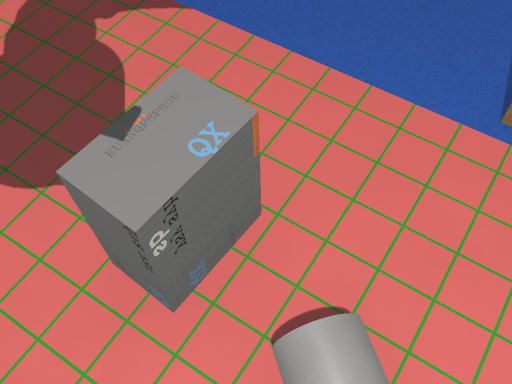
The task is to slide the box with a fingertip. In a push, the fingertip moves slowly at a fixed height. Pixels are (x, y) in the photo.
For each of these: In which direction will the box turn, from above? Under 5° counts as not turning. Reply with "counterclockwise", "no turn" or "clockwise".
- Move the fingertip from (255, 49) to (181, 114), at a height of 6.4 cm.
counterclockwise
